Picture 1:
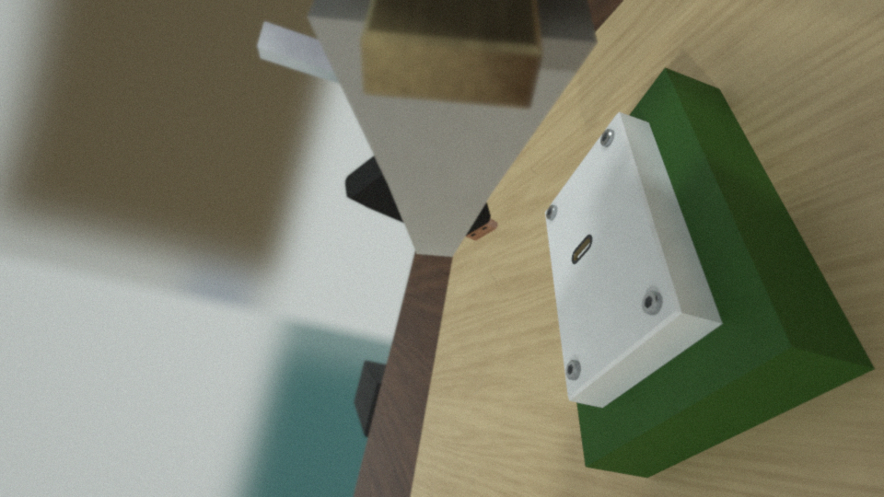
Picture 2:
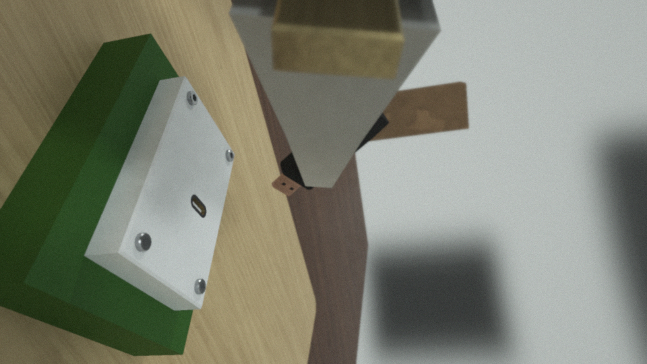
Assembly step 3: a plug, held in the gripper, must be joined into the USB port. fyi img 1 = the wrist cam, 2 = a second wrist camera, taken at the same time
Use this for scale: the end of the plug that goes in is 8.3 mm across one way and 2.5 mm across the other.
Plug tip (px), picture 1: (485, 231)
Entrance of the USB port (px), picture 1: (581, 249)
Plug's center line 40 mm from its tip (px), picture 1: (369, 175)
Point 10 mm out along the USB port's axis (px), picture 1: (549, 240)
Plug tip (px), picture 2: (280, 189)
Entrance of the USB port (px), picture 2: (198, 206)
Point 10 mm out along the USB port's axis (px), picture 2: (226, 203)
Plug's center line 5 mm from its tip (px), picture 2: (290, 180)
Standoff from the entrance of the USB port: 28.6 mm
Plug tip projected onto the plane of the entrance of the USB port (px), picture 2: (200, 198)
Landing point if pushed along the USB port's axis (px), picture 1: (583, 258)
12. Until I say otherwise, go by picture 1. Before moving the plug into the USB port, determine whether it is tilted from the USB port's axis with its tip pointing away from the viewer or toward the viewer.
Away
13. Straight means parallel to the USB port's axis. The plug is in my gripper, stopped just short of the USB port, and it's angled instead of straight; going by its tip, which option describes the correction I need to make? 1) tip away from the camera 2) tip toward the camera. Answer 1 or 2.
2
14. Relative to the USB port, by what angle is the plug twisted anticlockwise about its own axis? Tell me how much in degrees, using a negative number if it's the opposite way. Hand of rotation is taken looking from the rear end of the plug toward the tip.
-3
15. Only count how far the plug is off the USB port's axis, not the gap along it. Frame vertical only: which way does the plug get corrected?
Toward the top
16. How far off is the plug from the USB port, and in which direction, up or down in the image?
2.3 mm down
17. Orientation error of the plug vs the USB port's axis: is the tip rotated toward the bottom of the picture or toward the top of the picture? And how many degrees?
Down, 7°
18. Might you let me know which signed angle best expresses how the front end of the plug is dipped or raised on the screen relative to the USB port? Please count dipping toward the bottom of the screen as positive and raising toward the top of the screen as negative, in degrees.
+7°
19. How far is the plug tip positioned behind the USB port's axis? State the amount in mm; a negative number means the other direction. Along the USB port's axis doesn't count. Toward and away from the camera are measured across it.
-2.3
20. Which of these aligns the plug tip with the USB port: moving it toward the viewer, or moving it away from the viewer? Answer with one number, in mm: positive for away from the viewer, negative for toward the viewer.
2.3
